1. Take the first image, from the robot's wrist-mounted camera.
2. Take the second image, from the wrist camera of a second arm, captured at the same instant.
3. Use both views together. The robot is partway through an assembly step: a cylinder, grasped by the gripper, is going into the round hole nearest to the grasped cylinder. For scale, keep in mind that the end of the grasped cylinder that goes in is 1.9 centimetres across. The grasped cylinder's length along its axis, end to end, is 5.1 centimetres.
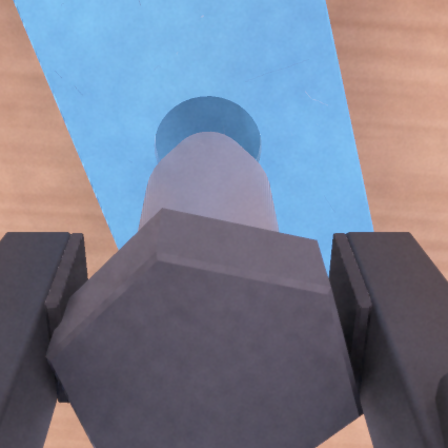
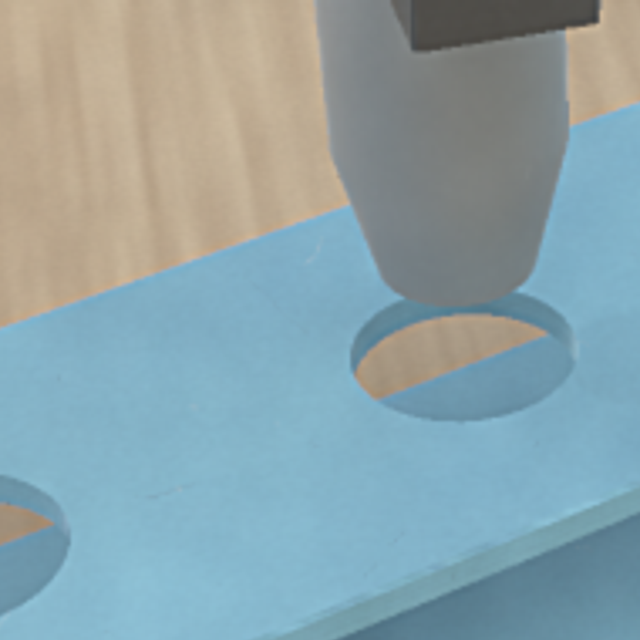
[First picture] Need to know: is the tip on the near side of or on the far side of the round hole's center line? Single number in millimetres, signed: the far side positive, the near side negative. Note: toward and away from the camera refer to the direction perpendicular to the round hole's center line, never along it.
0

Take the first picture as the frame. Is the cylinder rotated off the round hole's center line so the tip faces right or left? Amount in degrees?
0°

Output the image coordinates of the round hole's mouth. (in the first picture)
(207, 147)

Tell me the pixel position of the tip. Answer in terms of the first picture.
(208, 168)

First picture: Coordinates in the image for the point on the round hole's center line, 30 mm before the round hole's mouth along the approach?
(207, 231)

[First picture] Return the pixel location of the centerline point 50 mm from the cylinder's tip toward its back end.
(208, 379)

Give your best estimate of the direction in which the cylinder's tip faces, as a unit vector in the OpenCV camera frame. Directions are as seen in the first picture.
[0.00, -0.45, 0.89]

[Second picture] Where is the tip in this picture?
(457, 260)

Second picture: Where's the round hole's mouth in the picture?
(463, 351)

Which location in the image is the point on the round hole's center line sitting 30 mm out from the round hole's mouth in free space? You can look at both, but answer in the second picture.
(442, 28)

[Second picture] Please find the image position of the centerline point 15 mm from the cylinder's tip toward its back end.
(446, 97)

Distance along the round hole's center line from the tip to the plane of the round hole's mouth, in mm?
9 mm

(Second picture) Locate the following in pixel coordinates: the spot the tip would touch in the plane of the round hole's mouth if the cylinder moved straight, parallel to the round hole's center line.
(463, 351)

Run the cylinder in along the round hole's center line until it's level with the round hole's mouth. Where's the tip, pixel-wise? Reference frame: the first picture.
(208, 147)
